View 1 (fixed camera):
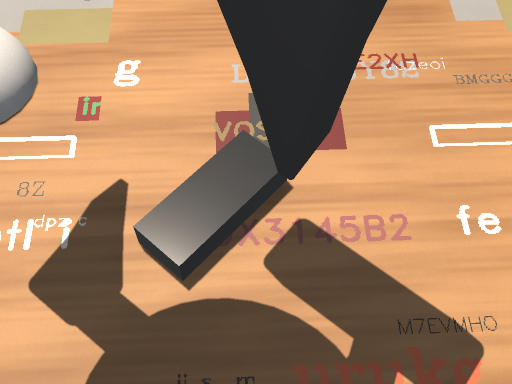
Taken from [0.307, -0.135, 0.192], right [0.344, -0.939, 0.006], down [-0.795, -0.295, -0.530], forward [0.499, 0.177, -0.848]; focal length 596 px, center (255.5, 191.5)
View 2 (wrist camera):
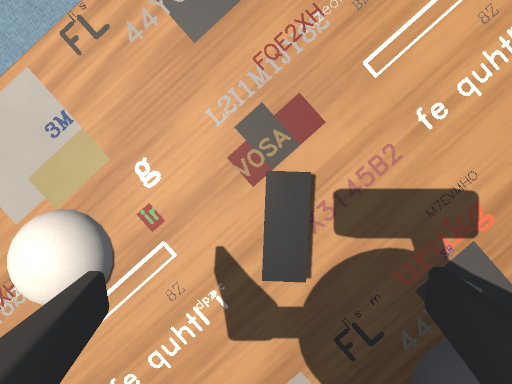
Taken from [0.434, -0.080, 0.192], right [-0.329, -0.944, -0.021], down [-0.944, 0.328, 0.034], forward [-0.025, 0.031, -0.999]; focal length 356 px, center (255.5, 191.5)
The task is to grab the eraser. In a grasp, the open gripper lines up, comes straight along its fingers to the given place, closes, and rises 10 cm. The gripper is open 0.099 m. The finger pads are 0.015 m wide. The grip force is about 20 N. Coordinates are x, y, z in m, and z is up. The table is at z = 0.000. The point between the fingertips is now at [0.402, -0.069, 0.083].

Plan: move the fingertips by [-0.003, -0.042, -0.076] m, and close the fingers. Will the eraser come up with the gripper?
Yes

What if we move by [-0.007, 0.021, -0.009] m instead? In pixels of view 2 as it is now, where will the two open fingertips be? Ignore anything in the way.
[68, 321] and [361, 319]

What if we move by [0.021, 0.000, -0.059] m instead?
[146, 211] and [355, 207]

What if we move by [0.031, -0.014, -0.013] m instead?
[130, 181] and [418, 176]

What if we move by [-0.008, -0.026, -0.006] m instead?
[196, 283] and [503, 279]

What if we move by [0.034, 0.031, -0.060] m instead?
[77, 207] and [282, 203]

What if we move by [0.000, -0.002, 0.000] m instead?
[114, 289] and [434, 286]
